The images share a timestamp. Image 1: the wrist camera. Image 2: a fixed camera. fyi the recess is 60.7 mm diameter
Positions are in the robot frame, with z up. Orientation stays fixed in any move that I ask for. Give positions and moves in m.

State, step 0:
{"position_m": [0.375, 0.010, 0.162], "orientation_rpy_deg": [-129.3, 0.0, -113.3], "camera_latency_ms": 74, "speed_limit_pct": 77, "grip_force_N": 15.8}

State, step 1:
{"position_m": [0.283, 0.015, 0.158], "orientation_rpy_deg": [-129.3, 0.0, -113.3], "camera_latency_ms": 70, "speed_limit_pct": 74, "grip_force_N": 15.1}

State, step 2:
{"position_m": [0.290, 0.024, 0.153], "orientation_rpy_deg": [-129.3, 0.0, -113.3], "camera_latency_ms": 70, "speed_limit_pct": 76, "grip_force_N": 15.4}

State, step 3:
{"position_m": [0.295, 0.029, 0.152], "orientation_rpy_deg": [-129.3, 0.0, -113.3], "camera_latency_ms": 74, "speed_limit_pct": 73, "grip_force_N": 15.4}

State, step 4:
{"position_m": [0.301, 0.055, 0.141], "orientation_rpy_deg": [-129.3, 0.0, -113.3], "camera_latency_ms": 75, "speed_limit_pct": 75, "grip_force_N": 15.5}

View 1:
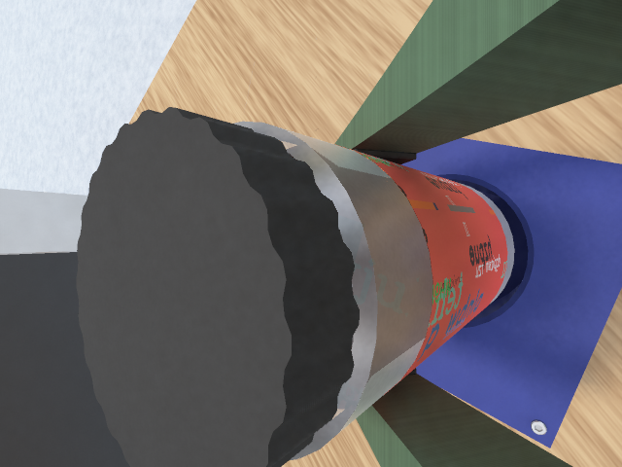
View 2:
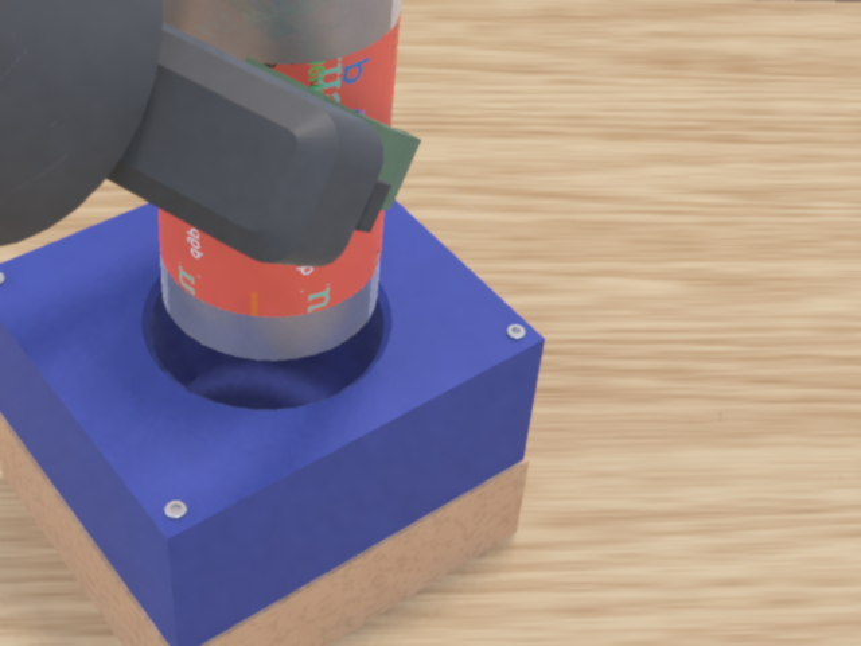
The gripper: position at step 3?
[0.295, 0.029, 0.152]
